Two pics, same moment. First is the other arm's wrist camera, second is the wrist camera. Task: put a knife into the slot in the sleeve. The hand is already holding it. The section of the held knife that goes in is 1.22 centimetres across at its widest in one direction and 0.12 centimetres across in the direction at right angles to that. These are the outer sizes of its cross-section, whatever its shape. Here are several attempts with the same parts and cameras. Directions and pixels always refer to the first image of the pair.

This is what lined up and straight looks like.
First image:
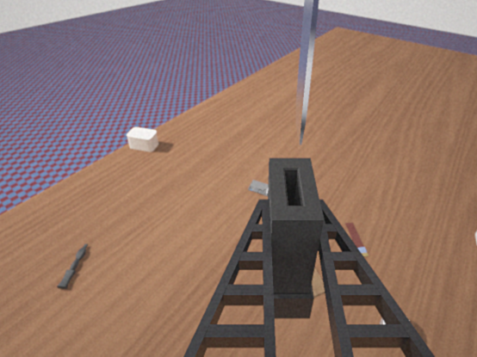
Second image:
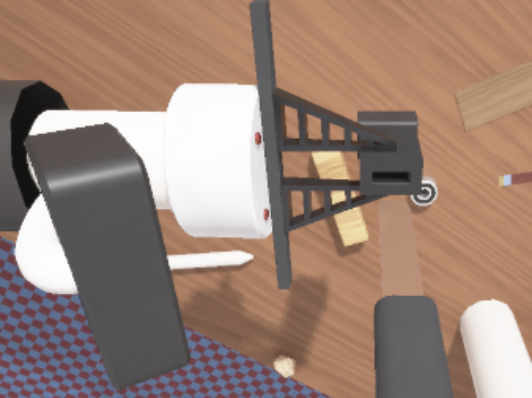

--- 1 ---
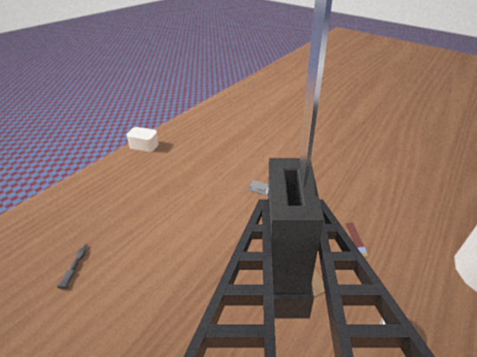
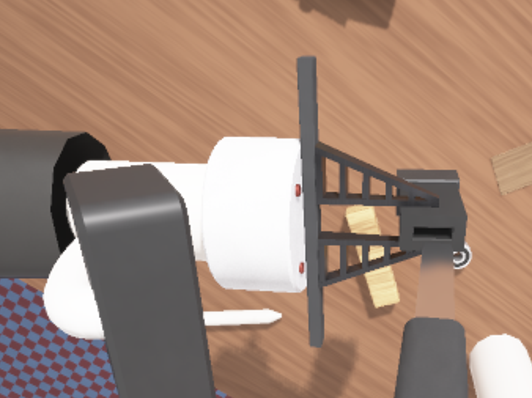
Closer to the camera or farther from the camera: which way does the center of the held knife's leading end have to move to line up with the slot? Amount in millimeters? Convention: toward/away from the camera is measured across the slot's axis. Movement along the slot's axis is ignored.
Closer, 2.7 mm
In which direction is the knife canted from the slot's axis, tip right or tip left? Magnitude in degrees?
0°
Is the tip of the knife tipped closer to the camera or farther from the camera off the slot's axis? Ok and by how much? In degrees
Farther, 5°
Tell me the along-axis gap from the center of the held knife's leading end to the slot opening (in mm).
3.2 mm
